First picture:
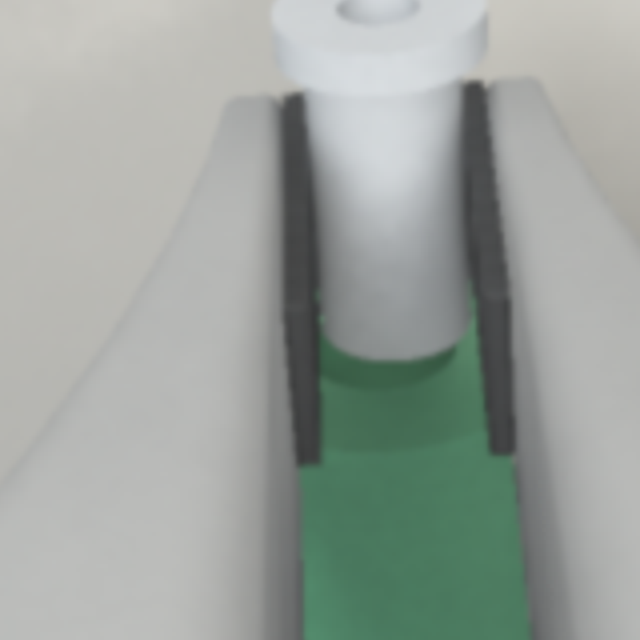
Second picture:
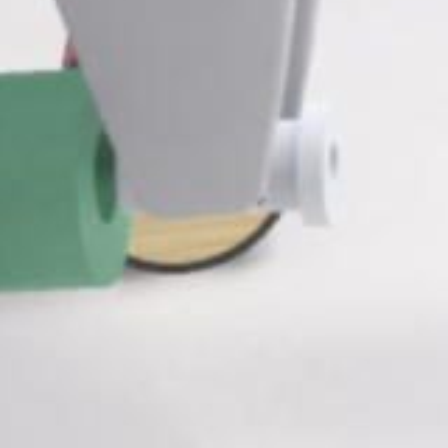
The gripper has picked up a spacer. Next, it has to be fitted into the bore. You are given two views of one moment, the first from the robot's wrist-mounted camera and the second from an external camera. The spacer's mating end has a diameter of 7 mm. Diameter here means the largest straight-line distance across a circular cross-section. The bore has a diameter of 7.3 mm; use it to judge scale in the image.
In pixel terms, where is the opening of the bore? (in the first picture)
(380, 345)
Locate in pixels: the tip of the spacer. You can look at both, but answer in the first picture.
(396, 320)
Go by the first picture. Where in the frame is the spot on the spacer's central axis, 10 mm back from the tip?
(385, 131)
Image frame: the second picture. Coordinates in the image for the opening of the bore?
(106, 176)
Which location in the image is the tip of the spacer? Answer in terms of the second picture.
(127, 168)
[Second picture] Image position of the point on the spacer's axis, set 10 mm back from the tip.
(255, 166)
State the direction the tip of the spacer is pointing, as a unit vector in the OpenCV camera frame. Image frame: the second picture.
[-1.00, 0.02, 0.04]
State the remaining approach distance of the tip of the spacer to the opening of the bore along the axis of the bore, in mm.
2 mm
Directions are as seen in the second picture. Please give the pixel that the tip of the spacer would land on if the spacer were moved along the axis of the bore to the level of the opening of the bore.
(102, 169)
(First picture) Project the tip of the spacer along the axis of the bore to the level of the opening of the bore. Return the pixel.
(398, 354)
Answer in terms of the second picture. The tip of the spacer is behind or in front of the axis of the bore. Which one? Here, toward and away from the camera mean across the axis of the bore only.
In front
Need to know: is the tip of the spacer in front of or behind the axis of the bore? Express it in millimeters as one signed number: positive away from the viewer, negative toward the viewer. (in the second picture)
-1
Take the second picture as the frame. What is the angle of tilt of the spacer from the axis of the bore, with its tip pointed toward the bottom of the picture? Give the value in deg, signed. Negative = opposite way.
-2
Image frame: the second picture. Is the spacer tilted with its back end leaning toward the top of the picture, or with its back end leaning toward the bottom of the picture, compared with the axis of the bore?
Down
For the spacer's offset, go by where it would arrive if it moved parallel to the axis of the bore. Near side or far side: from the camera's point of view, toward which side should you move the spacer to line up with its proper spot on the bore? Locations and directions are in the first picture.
Far side
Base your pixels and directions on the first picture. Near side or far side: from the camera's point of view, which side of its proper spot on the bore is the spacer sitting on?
Near side
